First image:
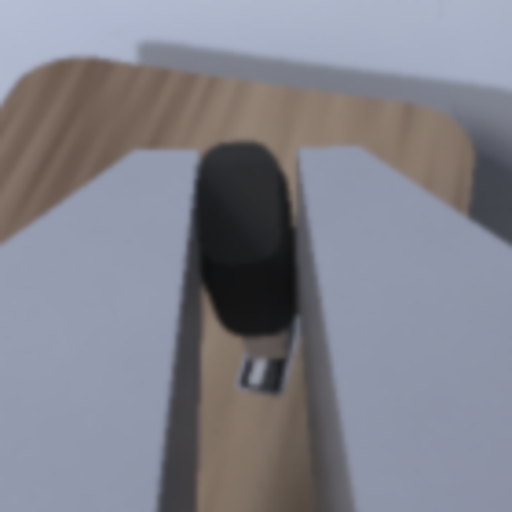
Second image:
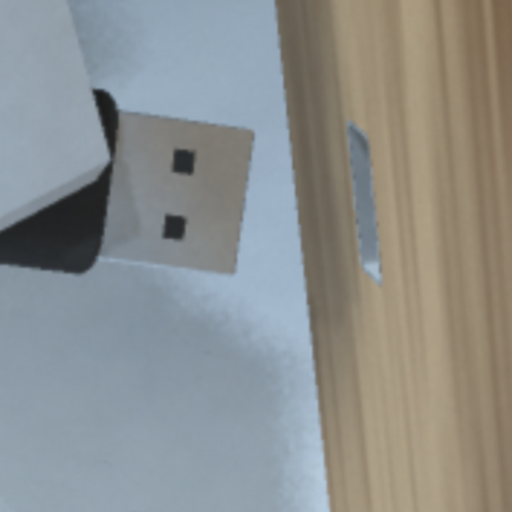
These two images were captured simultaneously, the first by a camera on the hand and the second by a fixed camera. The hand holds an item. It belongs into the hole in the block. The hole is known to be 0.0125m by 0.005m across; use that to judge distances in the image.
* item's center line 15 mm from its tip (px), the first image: (253, 261)
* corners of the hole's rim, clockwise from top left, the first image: (261, 308), (300, 315), (279, 394), (238, 386)
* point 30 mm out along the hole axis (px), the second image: (10, 274)
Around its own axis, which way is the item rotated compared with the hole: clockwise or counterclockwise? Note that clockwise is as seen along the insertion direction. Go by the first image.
counterclockwise
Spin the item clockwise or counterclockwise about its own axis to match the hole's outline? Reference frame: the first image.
clockwise
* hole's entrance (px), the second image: (364, 203)
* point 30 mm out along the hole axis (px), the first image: (270, 178)
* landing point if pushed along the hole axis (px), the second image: (362, 178)
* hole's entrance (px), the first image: (270, 350)
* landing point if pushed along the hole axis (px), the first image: (266, 364)
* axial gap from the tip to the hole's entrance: 11 mm
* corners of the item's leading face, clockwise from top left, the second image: (238, 129), (256, 130), (235, 277), (217, 274)
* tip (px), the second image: (236, 203)
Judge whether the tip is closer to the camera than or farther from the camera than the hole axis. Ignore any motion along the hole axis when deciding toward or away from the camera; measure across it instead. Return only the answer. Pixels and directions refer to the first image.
closer
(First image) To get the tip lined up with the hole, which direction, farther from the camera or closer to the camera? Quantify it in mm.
2 mm farther
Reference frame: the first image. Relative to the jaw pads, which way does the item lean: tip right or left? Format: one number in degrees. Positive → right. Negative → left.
5
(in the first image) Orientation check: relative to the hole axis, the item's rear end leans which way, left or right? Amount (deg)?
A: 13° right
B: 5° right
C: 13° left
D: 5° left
D
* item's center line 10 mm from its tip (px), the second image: (120, 186)
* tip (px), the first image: (266, 310)
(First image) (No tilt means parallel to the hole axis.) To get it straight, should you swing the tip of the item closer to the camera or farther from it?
closer
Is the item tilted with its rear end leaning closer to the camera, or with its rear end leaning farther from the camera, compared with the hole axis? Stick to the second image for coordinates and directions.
closer
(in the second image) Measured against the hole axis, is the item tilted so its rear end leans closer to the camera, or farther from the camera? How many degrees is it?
7° closer
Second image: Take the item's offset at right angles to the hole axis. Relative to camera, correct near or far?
Far
